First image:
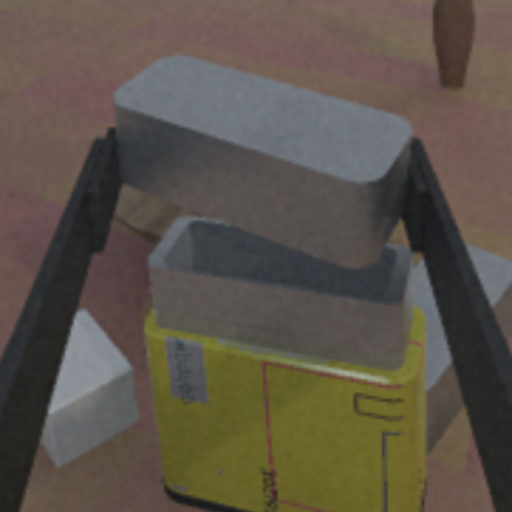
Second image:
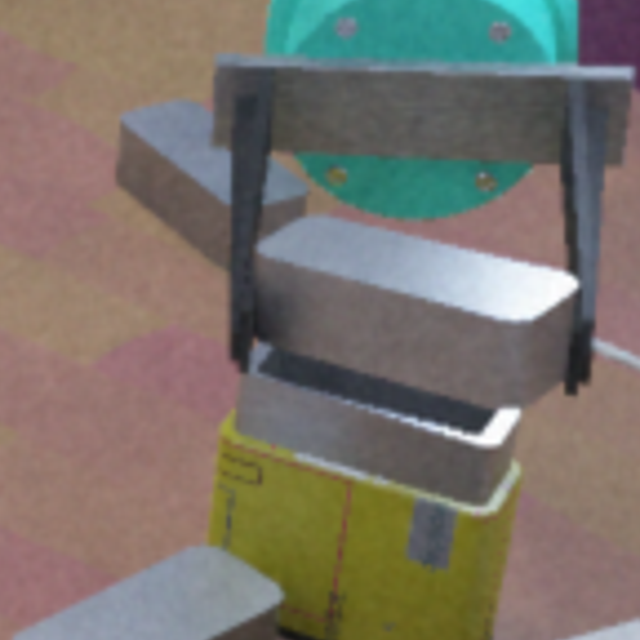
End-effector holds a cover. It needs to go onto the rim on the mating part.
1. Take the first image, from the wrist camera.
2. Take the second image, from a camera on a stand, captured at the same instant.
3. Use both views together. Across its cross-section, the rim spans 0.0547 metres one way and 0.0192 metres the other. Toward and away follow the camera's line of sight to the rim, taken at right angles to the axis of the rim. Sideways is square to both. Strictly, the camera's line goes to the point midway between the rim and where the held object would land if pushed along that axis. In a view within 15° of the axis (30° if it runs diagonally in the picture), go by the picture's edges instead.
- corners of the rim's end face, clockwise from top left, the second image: (270, 328), (526, 402), (495, 447), (236, 370)
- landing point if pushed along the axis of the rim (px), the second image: (398, 404)
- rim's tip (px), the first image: (279, 256)
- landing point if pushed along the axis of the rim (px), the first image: (260, 239)
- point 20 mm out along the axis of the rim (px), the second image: (391, 305)
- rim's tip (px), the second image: (379, 386)
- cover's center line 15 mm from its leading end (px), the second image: (410, 288)

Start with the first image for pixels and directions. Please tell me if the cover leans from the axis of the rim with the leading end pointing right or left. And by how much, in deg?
4° left

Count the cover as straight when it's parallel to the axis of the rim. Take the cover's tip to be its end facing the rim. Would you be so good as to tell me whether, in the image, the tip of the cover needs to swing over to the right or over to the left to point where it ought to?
It needs to swing 4° over to the right.
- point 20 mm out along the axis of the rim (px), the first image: (273, 173)
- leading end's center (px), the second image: (406, 354)

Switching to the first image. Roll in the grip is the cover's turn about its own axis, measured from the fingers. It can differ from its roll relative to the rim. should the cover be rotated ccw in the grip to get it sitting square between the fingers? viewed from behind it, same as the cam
yes

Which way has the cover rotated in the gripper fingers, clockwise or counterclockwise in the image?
Clockwise

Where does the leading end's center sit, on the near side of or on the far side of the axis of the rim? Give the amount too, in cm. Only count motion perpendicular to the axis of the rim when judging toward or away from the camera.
0.6 cm to the far side

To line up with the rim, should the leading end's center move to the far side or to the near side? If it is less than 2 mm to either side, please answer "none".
near side

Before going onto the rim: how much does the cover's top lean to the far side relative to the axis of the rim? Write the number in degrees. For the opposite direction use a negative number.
-6

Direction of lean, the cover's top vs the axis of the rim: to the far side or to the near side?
near side
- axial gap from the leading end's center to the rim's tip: 1.2 cm
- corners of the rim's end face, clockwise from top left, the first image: (179, 214), (415, 247), (401, 307), (143, 265)

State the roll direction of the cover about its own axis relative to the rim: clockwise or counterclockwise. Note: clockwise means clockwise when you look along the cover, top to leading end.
clockwise
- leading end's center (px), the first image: (256, 190)
